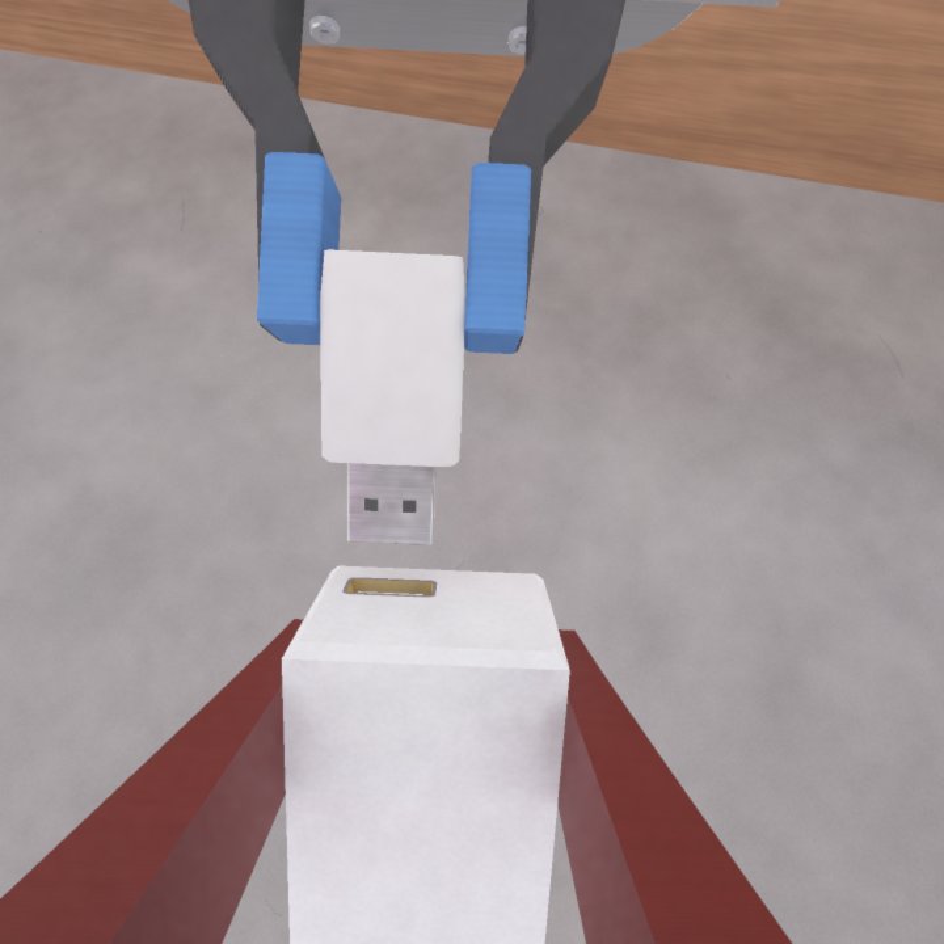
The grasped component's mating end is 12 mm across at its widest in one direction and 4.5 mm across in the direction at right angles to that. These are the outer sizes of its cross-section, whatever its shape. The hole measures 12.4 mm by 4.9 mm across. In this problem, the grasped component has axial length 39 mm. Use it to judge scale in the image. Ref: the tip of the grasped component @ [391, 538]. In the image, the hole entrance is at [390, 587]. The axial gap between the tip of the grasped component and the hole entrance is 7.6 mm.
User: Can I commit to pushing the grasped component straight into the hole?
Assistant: Yes. It's lined up and straight, so push it straight in.
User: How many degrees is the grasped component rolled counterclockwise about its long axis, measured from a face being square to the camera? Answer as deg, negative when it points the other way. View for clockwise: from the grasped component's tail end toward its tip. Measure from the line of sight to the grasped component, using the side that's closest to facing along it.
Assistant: -7
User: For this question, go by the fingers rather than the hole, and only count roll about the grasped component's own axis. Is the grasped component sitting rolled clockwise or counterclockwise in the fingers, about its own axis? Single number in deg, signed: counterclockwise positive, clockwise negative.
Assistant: 0
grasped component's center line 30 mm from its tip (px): [395, 326]
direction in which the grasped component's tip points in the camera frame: [-0.05, 0.97, 0.23]
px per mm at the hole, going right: 6.8
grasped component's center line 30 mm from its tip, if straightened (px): [395, 326]
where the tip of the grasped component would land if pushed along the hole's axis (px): [390, 587]
